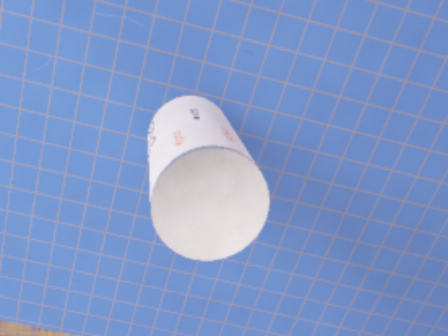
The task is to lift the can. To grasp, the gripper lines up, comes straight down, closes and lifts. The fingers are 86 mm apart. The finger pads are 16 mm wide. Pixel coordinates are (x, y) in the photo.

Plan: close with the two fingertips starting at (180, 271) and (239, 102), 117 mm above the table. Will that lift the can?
Yes.
